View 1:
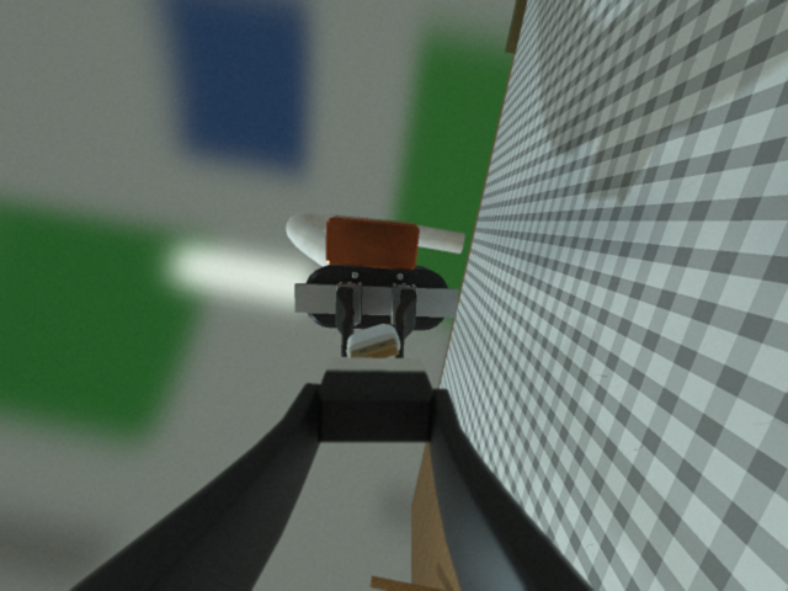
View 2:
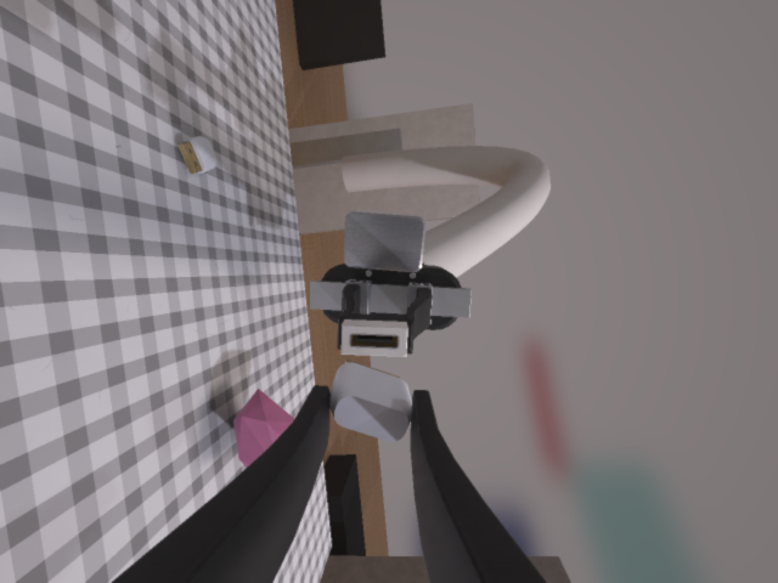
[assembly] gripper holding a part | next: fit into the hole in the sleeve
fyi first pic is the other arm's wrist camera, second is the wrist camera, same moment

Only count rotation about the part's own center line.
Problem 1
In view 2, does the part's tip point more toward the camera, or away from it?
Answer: Away
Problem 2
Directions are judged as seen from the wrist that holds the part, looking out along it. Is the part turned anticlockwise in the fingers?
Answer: No
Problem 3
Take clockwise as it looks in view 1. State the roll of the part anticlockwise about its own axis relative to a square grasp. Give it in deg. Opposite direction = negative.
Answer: +18
